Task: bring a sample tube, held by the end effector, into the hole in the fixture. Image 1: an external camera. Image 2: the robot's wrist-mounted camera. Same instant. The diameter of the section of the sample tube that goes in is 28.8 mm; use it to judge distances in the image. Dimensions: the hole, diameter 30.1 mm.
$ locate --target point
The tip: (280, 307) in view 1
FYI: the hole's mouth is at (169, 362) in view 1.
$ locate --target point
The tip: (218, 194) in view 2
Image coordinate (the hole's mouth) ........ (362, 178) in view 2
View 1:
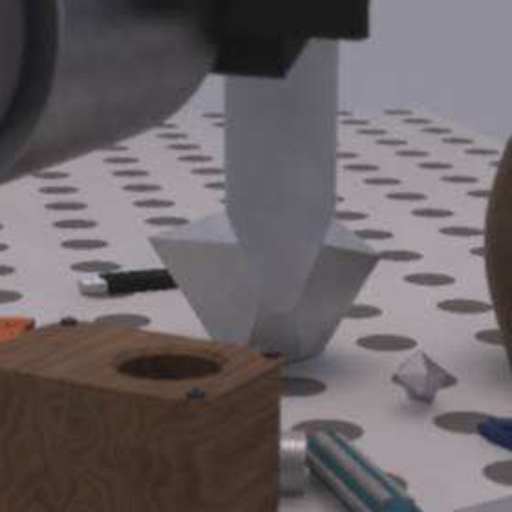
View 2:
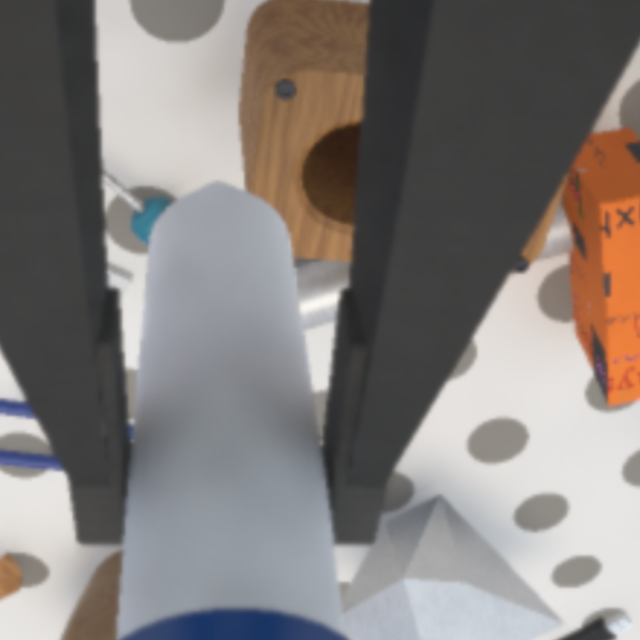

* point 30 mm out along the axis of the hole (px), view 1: (168, 257)
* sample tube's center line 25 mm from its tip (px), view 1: (280, 214)
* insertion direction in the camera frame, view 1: [-0.01, 0.94, 0.34]
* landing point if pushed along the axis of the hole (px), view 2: (216, 153)
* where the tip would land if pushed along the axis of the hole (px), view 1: (278, 385)
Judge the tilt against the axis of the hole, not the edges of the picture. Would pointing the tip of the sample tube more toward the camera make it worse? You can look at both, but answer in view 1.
No
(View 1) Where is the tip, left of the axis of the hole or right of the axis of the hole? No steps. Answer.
right
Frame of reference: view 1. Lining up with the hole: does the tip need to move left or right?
left
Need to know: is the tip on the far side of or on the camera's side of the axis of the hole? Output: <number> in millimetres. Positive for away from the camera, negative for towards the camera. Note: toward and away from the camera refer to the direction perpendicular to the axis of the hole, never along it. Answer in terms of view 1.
-21.3
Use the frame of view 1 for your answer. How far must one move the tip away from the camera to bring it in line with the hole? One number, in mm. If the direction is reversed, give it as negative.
21.3
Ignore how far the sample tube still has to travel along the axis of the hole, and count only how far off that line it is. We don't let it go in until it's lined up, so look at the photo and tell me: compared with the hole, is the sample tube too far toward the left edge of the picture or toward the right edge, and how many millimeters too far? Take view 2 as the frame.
Toward the left edge, 34.3 mm
